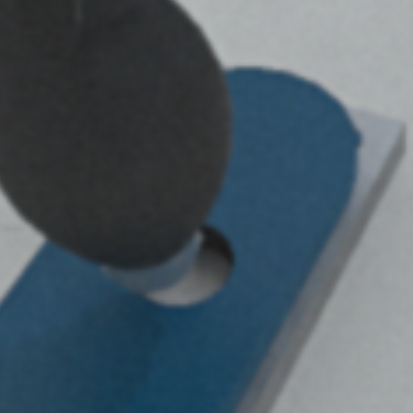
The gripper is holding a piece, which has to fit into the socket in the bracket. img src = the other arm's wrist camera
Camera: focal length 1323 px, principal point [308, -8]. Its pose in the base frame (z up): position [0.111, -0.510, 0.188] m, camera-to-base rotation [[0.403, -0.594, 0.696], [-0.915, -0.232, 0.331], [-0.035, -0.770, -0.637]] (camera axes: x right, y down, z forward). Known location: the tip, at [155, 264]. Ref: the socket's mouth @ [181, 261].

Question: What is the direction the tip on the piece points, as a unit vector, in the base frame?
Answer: [-0.03, -0.16, -0.99]

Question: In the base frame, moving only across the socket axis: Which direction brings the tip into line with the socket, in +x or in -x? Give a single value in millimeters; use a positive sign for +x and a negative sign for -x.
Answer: 5.1

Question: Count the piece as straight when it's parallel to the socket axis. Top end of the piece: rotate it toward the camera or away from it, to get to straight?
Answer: Toward

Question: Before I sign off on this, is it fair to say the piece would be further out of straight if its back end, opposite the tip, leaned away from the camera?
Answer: Yes

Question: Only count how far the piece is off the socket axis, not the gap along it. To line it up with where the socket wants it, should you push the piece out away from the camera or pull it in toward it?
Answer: Push out

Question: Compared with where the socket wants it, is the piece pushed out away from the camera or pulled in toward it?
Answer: Pulled in

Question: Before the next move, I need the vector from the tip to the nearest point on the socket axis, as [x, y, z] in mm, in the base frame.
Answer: [5.1, -0.7, 0.0]

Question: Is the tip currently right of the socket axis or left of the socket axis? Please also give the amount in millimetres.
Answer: left, 3.5 mm

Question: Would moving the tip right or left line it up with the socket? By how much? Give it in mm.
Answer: right, 3.5 mm

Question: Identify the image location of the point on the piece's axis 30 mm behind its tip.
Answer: [99, 92]

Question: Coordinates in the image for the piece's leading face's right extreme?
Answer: [193, 254]

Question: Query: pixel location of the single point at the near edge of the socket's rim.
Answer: [188, 302]

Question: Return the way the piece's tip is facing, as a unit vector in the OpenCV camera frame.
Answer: [0.17, 0.82, 0.55]

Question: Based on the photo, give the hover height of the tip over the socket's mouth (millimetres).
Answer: 5.1 mm

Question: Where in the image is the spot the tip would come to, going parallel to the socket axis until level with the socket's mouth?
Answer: [159, 287]

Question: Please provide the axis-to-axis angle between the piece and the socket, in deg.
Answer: 9°
